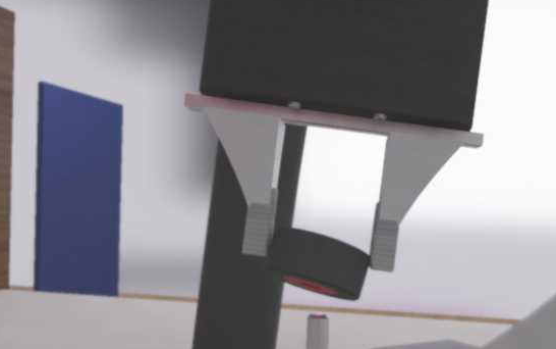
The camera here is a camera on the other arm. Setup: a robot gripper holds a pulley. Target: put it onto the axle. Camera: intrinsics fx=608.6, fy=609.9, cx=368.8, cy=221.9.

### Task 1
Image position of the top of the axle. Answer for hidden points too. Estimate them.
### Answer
(318, 313)
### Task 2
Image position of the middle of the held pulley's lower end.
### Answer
(310, 285)
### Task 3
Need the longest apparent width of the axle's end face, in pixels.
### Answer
15
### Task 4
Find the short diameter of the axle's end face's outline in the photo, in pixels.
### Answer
3
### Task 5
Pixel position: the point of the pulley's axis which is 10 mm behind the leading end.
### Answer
(317, 263)
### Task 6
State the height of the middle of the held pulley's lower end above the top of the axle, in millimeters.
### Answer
11
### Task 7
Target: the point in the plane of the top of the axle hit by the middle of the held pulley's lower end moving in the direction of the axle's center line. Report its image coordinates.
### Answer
(309, 312)
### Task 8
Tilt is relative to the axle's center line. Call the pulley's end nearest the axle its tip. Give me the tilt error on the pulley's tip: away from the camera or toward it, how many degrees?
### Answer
Toward the camera, 14.6°
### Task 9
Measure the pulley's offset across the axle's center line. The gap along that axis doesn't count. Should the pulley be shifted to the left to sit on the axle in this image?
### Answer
No
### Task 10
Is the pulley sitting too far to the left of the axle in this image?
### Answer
Yes
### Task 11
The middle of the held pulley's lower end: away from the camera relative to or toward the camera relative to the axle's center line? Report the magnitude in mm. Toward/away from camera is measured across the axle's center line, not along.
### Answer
Hard to tell from this view: somewhere between 3 mm toward and 7 mm away. A closer look or another angle would help.
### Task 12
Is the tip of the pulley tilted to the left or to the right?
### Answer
The tip is tilted to the left.
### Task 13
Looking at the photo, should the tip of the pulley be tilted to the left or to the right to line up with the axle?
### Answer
To the right.
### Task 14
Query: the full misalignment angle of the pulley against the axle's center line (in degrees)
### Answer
21.1
